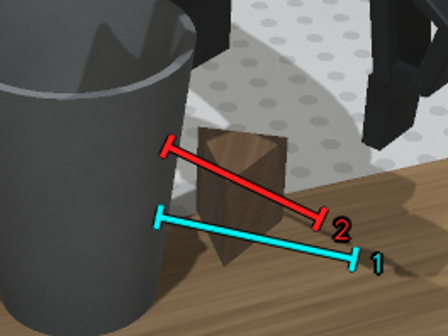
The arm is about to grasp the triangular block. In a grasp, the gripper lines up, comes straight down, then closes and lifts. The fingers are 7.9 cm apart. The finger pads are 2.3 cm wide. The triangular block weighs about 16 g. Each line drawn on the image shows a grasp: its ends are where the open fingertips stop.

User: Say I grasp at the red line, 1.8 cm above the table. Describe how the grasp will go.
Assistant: It's held firmly, and lifts cleanly.
